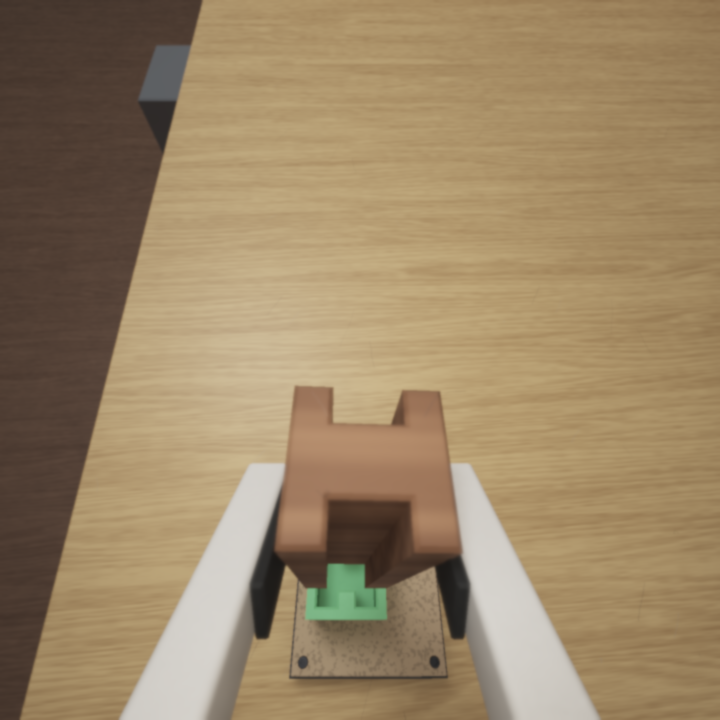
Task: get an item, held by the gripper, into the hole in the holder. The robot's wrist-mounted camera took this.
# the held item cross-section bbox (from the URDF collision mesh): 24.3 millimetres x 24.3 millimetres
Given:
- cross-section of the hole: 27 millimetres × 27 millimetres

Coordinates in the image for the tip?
[346, 544]

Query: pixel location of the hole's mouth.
[347, 572]

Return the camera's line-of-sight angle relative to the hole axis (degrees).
6

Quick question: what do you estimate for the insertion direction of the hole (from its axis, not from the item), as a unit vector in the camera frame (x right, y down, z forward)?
[-0.03, 0.59, 0.81]

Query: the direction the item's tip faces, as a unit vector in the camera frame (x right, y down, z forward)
[-0.07, 0.57, 0.82]

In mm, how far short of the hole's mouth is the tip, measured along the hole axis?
Unclear from nearly end-on: roughly 61 to 82 mm. A side view would help.

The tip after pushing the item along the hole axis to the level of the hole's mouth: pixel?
[346, 570]

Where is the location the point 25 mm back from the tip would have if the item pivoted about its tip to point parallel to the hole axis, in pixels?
[346, 527]

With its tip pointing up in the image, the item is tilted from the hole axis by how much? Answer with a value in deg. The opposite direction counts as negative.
1

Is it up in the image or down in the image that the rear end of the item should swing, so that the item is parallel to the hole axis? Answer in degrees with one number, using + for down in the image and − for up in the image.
-1

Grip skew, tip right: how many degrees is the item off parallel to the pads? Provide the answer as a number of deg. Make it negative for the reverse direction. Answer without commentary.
-4

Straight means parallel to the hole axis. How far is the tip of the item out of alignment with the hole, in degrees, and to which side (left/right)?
2 degrees, left

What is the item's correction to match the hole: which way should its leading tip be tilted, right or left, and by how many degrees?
Right, 2 degrees

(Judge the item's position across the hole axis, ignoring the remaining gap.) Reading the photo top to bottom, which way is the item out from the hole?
Toward the top

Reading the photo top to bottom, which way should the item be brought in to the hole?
Toward the bottom

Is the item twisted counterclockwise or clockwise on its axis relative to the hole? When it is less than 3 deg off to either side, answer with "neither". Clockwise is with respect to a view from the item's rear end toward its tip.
neither

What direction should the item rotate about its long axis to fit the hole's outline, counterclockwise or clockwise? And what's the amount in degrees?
0 deg
